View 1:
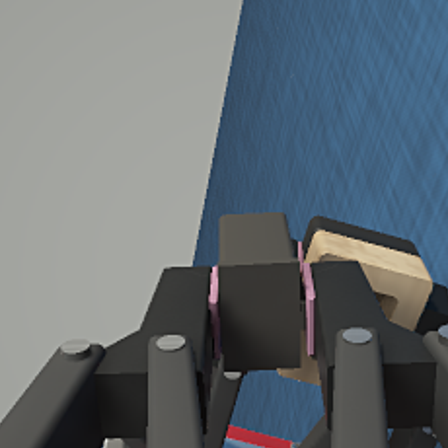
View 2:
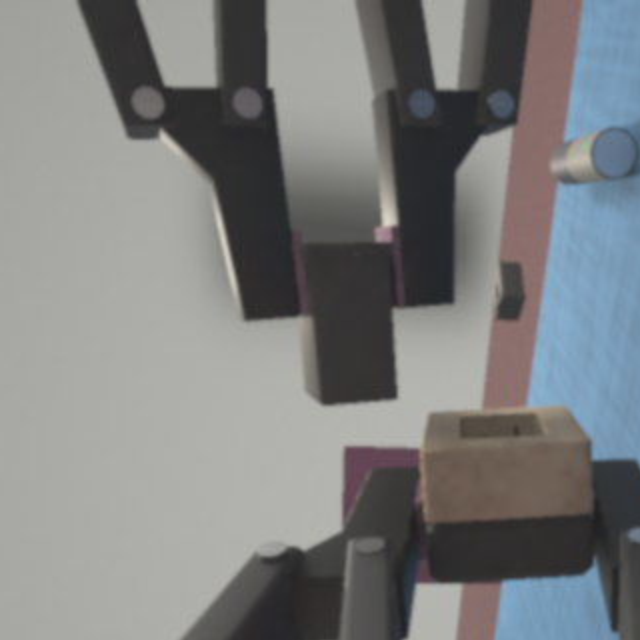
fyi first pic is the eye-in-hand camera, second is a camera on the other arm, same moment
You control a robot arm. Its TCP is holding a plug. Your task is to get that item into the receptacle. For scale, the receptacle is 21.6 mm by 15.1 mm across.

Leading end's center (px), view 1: (254, 257)
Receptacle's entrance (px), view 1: (353, 329)
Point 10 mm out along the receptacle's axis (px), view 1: (360, 351)
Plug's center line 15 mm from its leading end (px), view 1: (257, 287)
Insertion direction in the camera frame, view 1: [-0.02, -0.43, 0.90]
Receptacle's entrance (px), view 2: (501, 424)
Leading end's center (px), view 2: (349, 396)
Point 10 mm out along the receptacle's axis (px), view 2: (498, 369)
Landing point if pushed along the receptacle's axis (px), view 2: (352, 419)
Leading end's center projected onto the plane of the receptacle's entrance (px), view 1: (253, 249)
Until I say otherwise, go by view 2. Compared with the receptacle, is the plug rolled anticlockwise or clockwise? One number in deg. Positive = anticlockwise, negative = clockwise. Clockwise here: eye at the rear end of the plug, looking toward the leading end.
19
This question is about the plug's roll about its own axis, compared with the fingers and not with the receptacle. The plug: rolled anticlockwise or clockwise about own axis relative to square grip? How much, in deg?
0°
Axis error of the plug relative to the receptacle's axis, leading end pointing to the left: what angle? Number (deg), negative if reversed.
1
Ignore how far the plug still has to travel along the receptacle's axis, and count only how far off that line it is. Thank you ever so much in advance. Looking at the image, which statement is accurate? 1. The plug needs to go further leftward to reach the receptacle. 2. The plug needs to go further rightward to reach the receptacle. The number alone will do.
2
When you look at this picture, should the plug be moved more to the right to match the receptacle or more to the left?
right
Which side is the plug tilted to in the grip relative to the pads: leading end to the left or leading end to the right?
Left
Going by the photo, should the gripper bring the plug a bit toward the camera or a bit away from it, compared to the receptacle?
A bit toward the camera, 14.8 mm.
